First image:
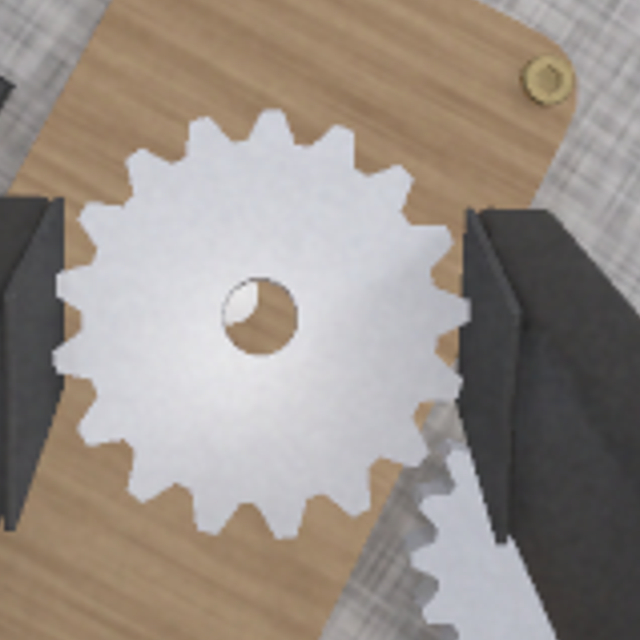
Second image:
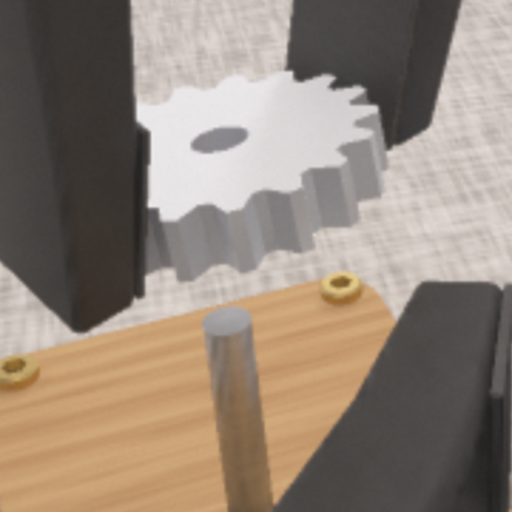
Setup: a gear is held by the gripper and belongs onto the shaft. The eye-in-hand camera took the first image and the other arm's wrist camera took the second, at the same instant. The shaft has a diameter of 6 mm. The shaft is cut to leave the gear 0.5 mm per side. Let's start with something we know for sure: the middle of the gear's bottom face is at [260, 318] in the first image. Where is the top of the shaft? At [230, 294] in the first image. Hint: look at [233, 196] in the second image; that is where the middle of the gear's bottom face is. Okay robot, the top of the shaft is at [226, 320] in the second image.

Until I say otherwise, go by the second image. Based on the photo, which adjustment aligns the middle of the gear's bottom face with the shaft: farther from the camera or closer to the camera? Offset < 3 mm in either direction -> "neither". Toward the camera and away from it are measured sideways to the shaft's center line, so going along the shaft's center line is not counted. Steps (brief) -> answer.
Leading end at [233, 196], shaft at [226, 320]
Gap along the axis ≈ 16.9 mm
Pushed straight on, it lands at [247, 312]
Its miss has a component of 4.5 px farther from the camera
Scale that way ≈ 4.68 px/mm
Offset = 4.5 / 4.68 = 1.0 mm
Final answer: neither

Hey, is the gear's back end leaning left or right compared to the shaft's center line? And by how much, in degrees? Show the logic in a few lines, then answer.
Leading end at [233, 196]
10 mm back along its center line: [215, 122]
If it were straight, that would be at [224, 123]
The difference has a component of 8.7 px left
At about 8.75 px/mm, that's 8.7 / 8.75 = 1.0 mm
Its back end leans asin(1.0 / 10) = 6° that way, so its leading end points right
Final answer: left, 6 degrees

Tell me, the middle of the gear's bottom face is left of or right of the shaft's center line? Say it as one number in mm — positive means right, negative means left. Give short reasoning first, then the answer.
Leading end at [233, 196], shaft at [226, 320]
Gap along the axis ≈ 16.9 mm
Pushed straight on, it lands at [247, 312]
Its miss has a component of 21.5 px right
Scale that way ≈ 8.25 px/mm
Offset = 21.5 / 8.25 = 2.6 mm
Final answer: +2.6

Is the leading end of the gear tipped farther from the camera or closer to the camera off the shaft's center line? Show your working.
Leading end at [233, 196]
10 mm back along its center line: [215, 122]
If it were straight, that would be at [224, 123]
The difference has a component of 3.0 px farther from the camera
At about 4.01 px/mm, that's 3.0 / 4.01 = 0.7 mm
Its back end leans asin(0.7 / 10) = 4° that way, so its leading end points closer to the camera
Final answer: closer

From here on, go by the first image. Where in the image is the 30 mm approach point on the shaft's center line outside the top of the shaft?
[234, 324]

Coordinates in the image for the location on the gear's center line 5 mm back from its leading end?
[260, 317]

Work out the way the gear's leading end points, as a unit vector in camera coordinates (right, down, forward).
[0.00, 0.25, 0.97]

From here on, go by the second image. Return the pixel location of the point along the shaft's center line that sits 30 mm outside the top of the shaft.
[199, 106]

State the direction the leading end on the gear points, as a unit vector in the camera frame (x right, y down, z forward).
[0.13, 0.91, 0.40]

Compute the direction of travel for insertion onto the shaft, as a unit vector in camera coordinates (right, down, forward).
[0.01, 0.90, 0.44]

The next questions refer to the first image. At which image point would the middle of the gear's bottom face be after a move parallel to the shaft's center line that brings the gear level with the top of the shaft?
[255, 302]

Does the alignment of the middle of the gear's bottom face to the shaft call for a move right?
no

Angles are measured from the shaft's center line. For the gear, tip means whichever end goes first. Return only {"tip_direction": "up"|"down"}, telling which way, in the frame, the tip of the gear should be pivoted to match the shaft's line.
{"tip_direction": "up"}
